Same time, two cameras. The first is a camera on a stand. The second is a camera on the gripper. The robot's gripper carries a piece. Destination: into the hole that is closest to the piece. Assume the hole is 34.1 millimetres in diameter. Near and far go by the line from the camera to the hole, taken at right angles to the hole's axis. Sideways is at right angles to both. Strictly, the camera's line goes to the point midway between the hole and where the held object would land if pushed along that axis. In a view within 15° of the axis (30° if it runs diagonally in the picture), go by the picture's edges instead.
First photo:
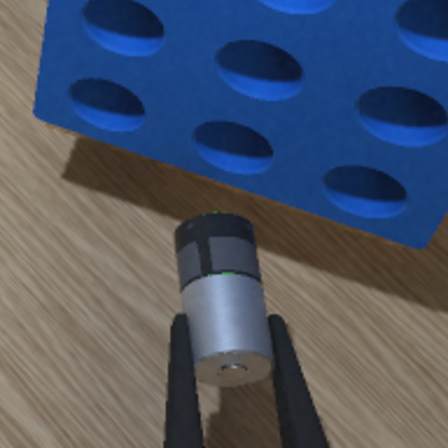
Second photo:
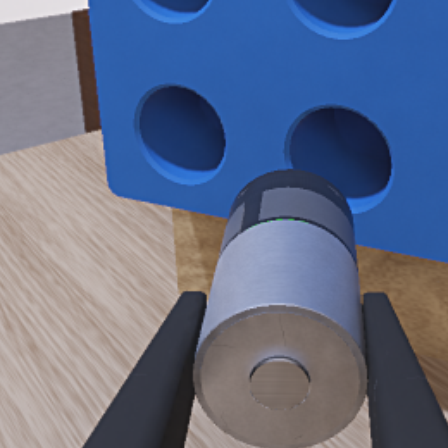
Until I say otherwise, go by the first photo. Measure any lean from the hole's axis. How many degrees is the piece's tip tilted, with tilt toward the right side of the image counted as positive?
-22°

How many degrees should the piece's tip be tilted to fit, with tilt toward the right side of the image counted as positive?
22°

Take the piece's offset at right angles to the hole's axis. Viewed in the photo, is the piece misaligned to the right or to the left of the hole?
Right

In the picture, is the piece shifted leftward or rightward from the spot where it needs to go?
It's shifted rightward.
